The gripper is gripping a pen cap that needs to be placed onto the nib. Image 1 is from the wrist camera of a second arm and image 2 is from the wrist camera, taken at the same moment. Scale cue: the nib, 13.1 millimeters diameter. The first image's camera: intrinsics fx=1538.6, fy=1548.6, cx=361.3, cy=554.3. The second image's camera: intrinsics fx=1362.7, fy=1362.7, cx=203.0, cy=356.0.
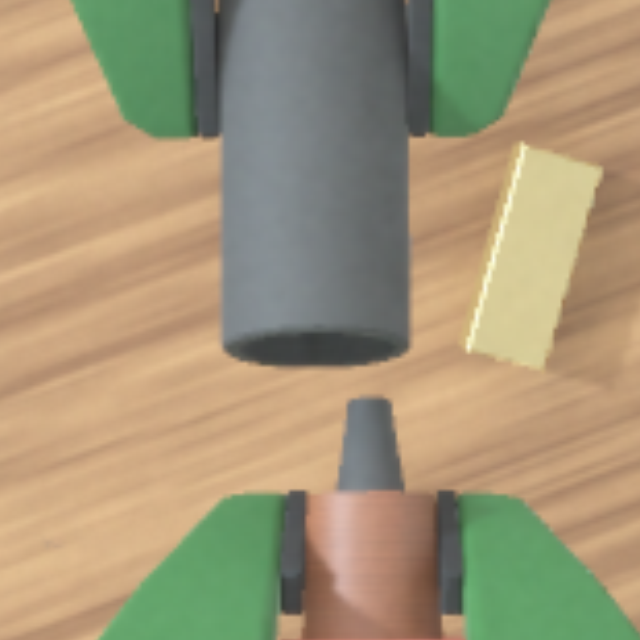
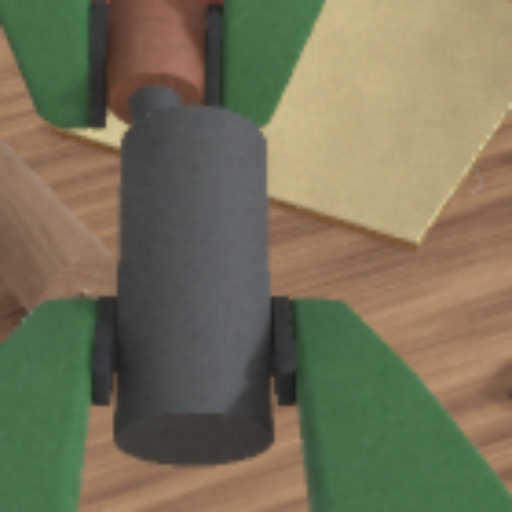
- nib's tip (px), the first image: (369, 400)
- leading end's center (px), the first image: (317, 350)
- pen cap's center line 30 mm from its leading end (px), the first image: (312, 14)
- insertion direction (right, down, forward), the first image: [0.01, 1.00, -0.02]
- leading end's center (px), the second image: (193, 144)
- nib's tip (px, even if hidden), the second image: (154, 161)
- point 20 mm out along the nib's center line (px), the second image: (151, 308)
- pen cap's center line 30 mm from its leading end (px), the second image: (193, 389)
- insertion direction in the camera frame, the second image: [0.00, -0.90, 0.44]
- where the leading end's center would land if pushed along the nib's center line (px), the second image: (193, 120)
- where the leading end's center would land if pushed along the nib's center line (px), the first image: (317, 388)

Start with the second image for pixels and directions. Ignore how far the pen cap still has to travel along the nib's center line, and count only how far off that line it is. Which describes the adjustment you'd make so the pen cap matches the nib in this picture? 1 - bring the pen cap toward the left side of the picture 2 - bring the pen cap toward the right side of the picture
1

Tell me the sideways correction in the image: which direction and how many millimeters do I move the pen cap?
Left, 4.6 mm

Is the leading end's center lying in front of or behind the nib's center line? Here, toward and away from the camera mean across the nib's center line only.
in front

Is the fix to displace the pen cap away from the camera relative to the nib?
Yes

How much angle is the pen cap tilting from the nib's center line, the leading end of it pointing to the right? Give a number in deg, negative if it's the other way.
0
